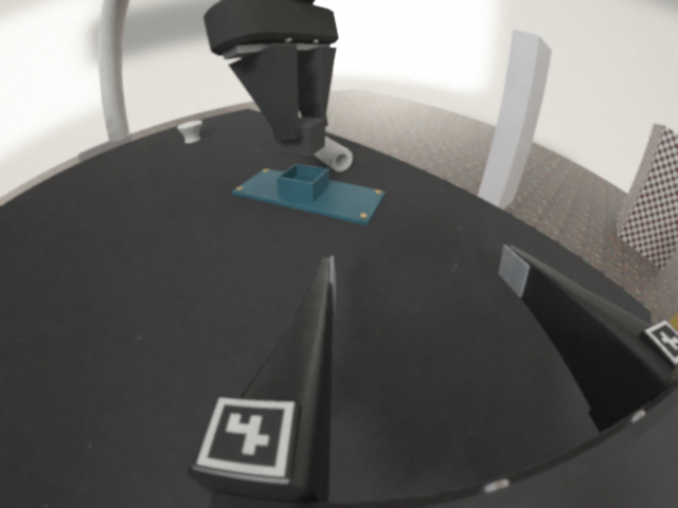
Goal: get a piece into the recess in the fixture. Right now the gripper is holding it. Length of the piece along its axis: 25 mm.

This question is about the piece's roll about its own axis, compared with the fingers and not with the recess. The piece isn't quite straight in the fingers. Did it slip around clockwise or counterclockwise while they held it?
It slipped around counterclockwise, 8 degrees.

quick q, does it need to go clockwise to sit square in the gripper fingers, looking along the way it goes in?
yes

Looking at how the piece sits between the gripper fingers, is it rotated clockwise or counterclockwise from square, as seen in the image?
Counterclockwise
